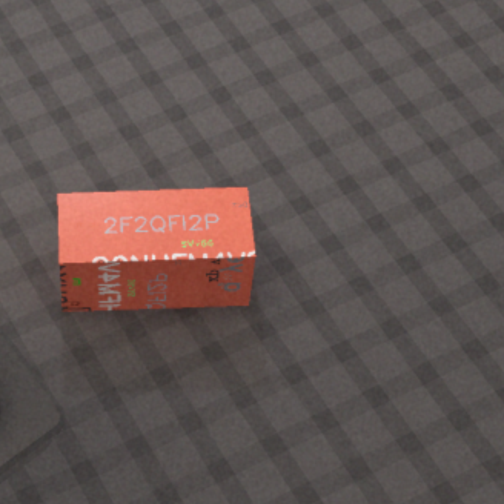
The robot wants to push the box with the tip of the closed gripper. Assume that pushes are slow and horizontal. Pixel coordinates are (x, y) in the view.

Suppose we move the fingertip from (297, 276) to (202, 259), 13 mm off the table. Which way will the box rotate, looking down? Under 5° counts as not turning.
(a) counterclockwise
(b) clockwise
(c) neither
c
